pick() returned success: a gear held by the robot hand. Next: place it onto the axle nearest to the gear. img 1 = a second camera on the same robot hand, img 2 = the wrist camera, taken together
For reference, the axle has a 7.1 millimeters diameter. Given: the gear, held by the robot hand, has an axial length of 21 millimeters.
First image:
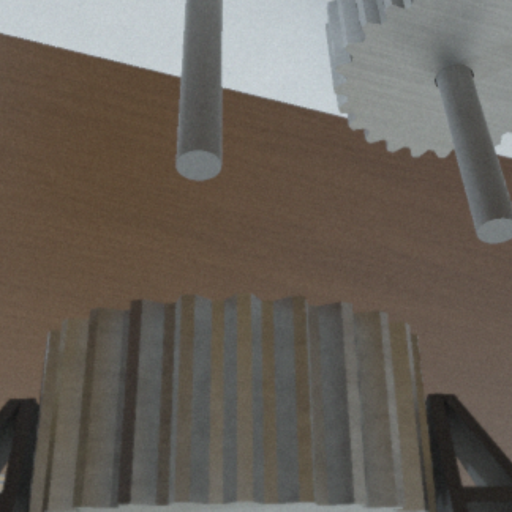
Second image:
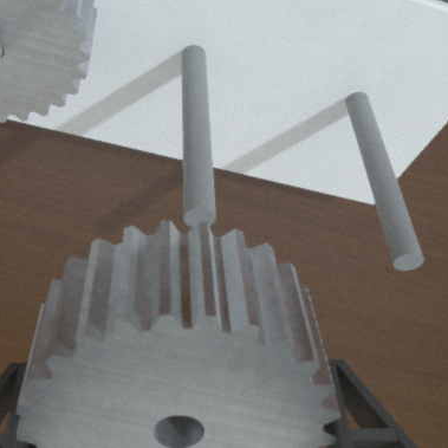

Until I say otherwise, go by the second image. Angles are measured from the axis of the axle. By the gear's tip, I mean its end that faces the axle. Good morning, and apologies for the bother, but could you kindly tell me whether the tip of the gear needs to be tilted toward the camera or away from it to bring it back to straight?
Toward
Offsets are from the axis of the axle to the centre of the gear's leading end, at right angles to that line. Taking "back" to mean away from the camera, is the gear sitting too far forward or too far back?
too far forward
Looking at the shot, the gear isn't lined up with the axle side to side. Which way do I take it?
Right
